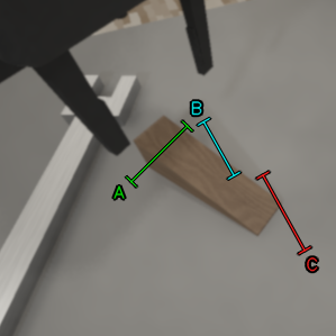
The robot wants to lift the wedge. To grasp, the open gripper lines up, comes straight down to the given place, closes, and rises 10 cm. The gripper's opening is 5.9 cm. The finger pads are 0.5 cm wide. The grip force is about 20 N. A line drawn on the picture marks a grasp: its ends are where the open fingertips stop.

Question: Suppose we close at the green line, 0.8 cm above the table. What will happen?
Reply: It's held firmly, and lifts cleanly.
